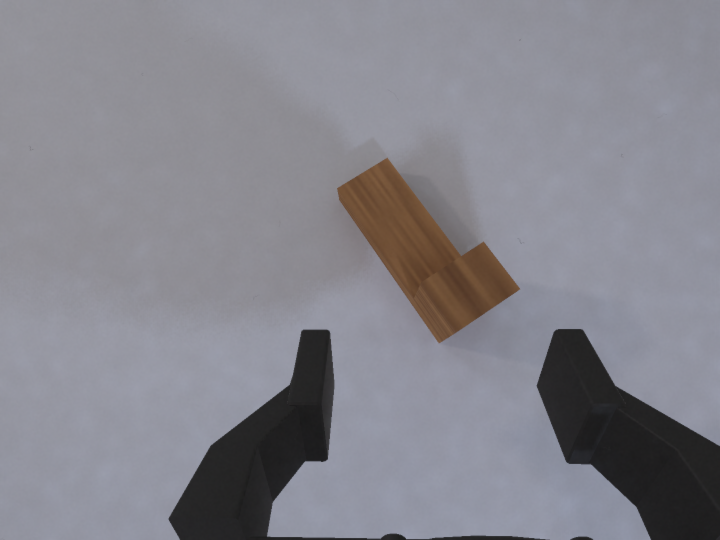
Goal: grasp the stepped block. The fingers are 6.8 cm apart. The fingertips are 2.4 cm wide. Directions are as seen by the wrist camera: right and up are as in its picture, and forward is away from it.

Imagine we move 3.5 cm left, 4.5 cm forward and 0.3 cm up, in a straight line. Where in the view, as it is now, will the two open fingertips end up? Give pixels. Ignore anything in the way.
(258, 331) and (416, 331)

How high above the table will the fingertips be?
1.7 cm

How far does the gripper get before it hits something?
About 3.1 cm

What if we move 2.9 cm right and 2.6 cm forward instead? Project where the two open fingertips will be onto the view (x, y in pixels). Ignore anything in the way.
(411, 345) and (589, 345)

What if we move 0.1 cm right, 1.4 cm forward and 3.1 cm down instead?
(337, 437) and (529, 438)

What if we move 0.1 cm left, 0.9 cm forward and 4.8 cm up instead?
(330, 213) and (529, 211)

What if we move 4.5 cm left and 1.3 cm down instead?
(194, 397) and (403, 398)
